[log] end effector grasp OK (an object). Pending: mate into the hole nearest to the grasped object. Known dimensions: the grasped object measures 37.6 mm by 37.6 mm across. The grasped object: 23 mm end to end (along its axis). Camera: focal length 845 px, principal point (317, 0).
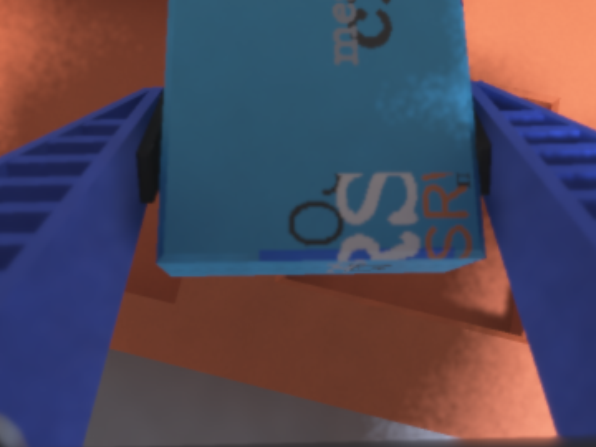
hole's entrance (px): (423, 186)
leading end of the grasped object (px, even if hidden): (307, 139)
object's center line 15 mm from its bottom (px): (315, 114)
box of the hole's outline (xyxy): [282, 53, 553, 336]
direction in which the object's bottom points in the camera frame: [-0.08, 0.37, 0.93]
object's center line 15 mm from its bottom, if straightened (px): (306, 112)
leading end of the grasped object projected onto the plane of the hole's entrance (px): (309, 190)
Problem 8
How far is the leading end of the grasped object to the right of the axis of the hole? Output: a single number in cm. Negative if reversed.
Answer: -2.2
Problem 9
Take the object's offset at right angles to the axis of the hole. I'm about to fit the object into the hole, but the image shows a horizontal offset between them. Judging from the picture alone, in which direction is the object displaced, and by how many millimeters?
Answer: Left, 22 mm.
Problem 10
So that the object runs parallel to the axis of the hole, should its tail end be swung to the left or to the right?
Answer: left
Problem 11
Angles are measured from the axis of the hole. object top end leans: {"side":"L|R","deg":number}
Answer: {"side":"R","deg":5}
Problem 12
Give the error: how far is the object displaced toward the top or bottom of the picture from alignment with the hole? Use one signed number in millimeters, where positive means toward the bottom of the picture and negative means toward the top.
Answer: +1 mm
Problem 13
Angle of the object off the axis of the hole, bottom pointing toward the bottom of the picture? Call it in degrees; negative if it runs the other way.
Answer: -1
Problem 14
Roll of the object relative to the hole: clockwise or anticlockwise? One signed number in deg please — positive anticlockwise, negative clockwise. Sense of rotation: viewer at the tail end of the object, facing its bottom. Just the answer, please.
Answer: 14
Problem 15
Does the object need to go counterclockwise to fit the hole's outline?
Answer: No
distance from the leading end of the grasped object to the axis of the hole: 2.2 cm
